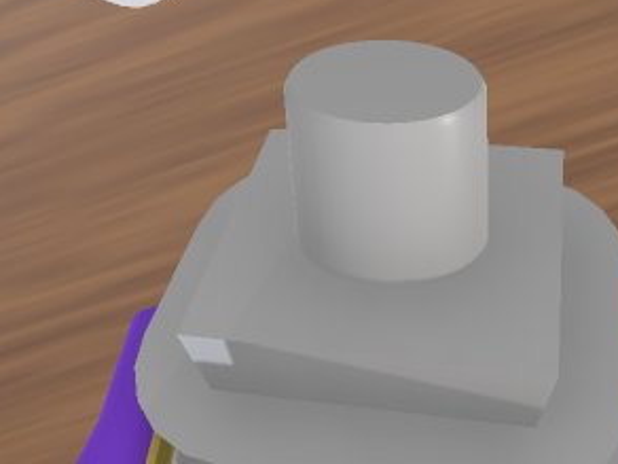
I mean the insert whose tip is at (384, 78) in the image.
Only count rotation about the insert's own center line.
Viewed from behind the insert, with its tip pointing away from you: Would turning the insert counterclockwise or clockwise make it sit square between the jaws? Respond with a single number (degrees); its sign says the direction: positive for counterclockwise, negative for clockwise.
-10
